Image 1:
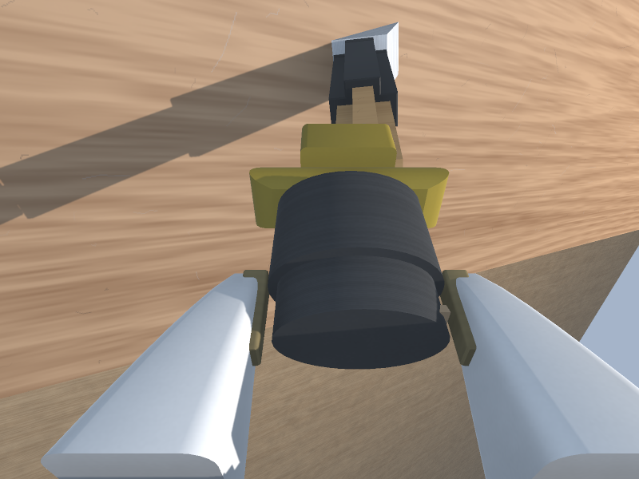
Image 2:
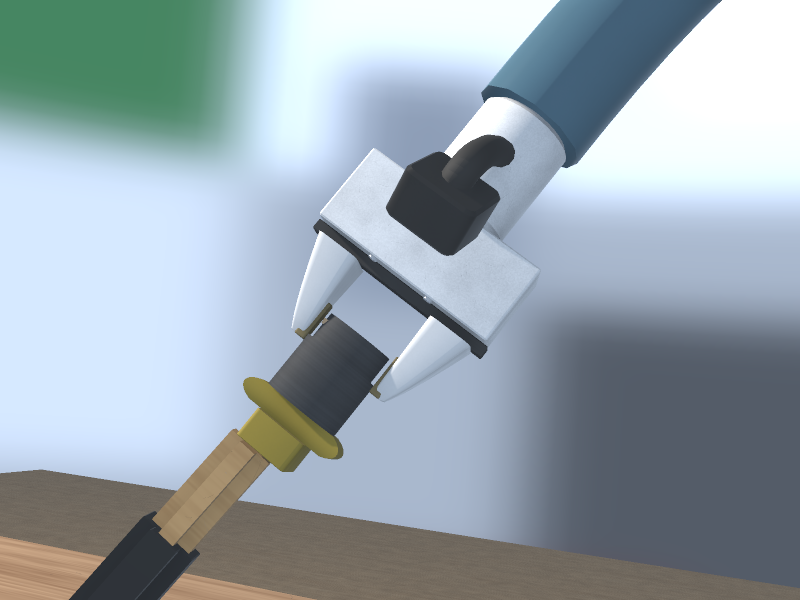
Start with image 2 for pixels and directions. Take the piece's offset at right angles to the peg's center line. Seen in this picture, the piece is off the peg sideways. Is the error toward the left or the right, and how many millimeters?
Toward the right, 7.4 mm
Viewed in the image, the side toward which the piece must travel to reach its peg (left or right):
Left
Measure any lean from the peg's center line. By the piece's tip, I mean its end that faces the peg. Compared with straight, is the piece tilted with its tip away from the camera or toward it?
It's tilted with its tip toward the camera.
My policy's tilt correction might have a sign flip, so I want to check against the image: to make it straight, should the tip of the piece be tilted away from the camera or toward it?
The tip should be tilted away from the camera.
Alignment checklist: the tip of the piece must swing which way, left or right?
left
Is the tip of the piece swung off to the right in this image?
Yes.
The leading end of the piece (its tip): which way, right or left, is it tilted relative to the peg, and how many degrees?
Right, 3°
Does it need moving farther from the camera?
Yes.
